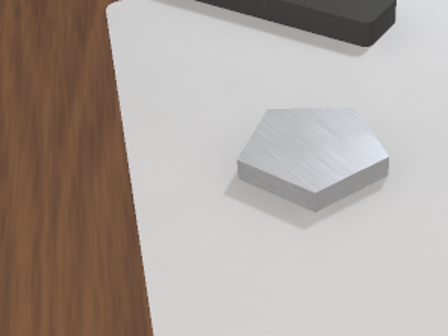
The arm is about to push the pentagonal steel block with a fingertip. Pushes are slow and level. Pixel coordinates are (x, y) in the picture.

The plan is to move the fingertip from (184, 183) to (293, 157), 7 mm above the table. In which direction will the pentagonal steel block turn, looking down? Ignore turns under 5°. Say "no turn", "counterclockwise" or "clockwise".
no turn
